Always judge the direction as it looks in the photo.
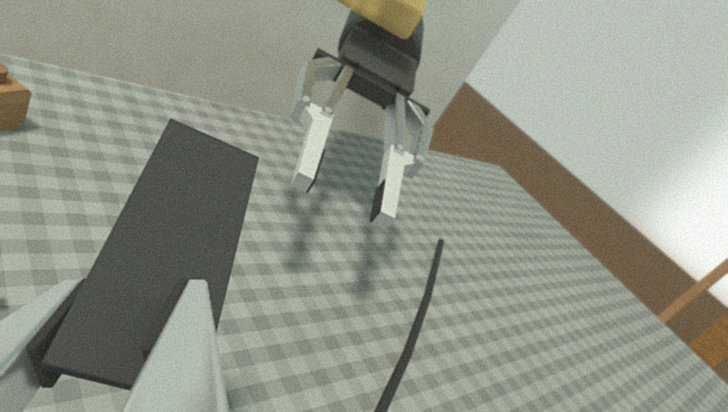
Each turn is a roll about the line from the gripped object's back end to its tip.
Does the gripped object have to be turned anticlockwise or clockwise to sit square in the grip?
Anticlockwise
